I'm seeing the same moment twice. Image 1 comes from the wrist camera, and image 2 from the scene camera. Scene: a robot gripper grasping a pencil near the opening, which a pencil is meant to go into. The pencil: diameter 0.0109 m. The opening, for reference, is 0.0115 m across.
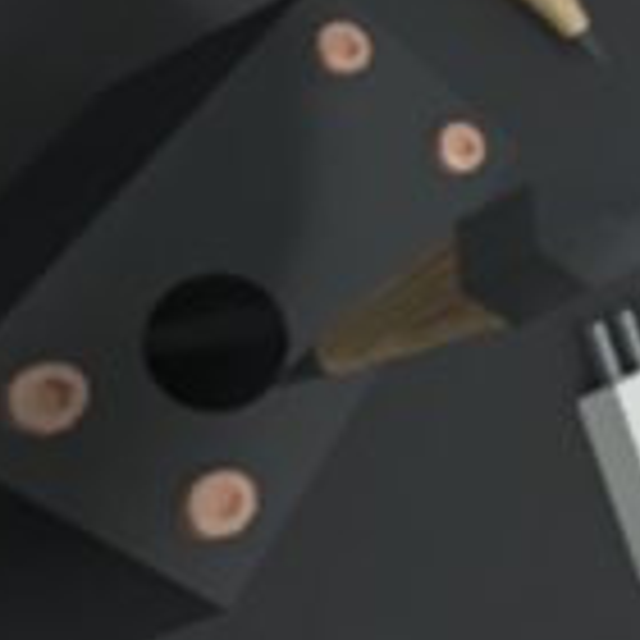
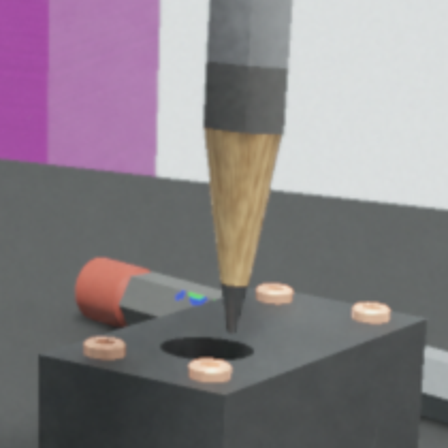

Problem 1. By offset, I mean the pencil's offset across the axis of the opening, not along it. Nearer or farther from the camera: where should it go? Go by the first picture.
nearer
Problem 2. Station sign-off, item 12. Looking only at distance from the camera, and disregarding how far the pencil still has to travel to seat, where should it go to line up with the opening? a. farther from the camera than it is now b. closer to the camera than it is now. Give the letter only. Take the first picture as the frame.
b
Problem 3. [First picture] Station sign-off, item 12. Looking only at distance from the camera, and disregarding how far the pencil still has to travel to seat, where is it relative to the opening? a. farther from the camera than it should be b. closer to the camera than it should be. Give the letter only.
a
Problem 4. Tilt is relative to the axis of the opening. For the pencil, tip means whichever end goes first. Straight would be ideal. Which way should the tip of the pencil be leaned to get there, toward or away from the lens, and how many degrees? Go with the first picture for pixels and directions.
Away from the lens, 3°
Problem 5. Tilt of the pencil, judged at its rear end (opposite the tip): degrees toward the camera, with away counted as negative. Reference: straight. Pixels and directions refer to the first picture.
-3°
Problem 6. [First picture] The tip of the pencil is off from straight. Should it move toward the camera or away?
away
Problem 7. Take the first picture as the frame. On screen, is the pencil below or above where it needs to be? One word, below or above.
below
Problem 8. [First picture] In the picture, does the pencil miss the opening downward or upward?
It misses downward in the picture.
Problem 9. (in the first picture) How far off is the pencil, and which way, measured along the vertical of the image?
5 mm toward the bottom
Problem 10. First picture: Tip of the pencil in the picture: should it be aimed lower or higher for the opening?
higher
